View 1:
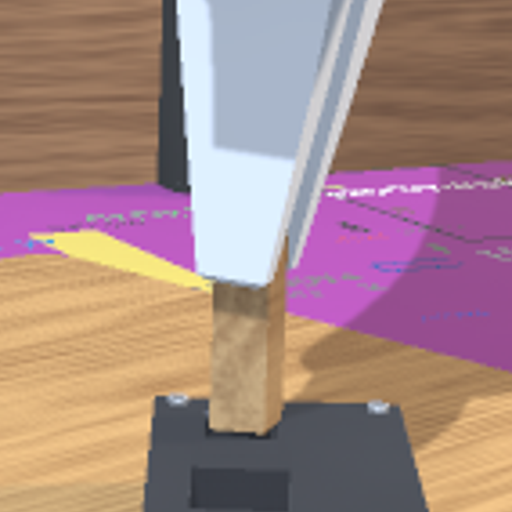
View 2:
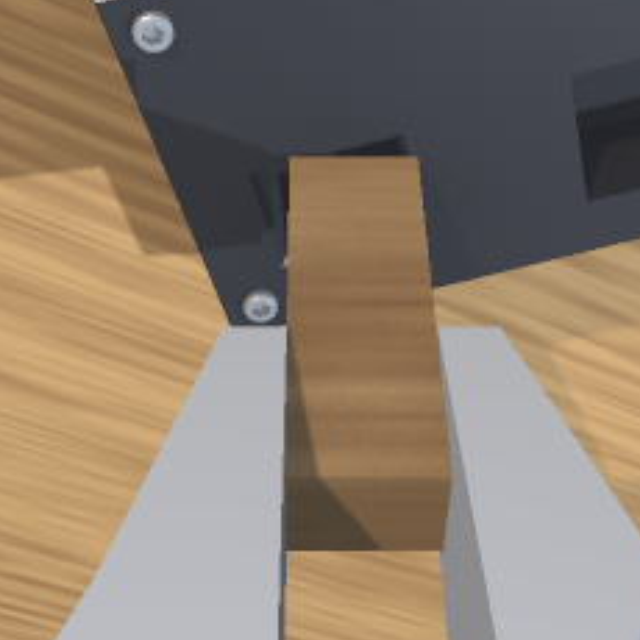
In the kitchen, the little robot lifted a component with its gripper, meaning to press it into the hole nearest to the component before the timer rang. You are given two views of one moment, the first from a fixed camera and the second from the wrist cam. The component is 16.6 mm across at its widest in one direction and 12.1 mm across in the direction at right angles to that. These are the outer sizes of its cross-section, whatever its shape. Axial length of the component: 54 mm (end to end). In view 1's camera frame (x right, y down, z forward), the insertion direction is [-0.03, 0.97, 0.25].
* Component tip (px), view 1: (245, 423)
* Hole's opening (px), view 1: (239, 424)
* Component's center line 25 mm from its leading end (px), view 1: (249, 309)
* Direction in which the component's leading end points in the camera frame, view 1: [-0.03, 0.98, 0.19]
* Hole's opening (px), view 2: (340, 202)
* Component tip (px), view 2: (352, 194)
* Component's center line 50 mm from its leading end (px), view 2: (365, 485)
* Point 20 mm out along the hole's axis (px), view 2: (353, 299)
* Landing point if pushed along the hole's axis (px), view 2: (351, 190)
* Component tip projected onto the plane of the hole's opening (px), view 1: (245, 427)
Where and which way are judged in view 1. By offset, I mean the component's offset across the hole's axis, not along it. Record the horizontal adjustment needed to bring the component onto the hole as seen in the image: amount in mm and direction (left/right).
1.4 mm left
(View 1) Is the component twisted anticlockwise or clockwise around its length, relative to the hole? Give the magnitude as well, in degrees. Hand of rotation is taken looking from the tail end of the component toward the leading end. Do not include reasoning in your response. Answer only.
Clockwise, 15 degrees
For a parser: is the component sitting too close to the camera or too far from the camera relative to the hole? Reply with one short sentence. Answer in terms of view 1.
It is too close to the camera.
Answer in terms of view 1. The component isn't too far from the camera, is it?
No, it isn't.
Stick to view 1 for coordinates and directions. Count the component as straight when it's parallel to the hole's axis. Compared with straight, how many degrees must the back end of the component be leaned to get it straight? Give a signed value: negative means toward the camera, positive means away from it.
-4°
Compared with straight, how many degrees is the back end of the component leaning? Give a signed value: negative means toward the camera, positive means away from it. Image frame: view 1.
+4°
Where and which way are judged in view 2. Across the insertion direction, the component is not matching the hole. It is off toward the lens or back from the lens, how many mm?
Toward the lens, 1.6 mm.
